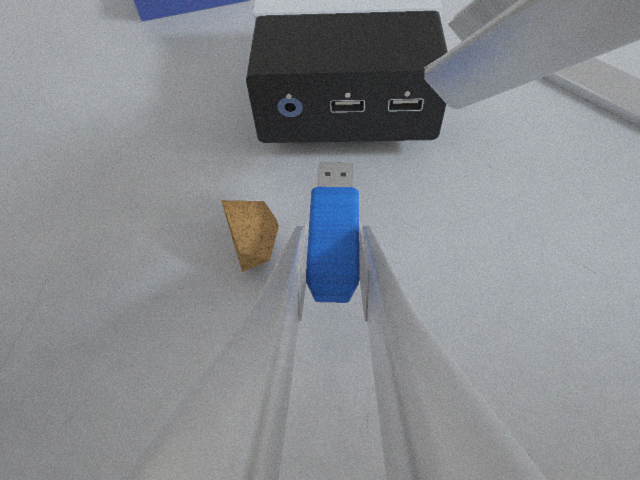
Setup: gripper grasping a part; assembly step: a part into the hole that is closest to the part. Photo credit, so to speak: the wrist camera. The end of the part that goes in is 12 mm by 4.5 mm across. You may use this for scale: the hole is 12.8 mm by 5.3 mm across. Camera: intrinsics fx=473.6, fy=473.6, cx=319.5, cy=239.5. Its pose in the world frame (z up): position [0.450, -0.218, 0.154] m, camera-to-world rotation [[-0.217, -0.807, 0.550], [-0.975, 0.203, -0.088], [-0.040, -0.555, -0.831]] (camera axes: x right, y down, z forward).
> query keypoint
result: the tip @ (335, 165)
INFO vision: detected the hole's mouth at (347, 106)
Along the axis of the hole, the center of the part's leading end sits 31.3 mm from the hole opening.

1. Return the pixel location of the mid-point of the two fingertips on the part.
(333, 247)
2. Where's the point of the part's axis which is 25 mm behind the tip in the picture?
(334, 224)
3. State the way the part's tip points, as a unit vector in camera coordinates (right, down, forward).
[0.04, -0.85, 0.53]
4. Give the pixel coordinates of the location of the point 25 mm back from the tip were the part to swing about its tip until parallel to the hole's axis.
(335, 223)
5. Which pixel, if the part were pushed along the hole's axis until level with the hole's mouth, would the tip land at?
(335, 106)
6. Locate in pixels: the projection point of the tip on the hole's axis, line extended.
(348, 165)
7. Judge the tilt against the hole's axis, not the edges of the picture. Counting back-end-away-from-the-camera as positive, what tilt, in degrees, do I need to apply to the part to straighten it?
-2 degrees
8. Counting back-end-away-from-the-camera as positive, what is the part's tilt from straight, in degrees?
2 degrees
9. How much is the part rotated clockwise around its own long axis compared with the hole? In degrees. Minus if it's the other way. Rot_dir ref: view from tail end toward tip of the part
1
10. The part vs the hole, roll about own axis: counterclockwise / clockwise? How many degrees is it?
1° clockwise
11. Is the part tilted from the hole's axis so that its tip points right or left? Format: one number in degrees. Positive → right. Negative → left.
1
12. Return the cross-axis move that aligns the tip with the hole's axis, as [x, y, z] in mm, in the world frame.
[-1.1, -4.5, 0.0]
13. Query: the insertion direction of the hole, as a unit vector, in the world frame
[0.97, -0.23, 0.00]
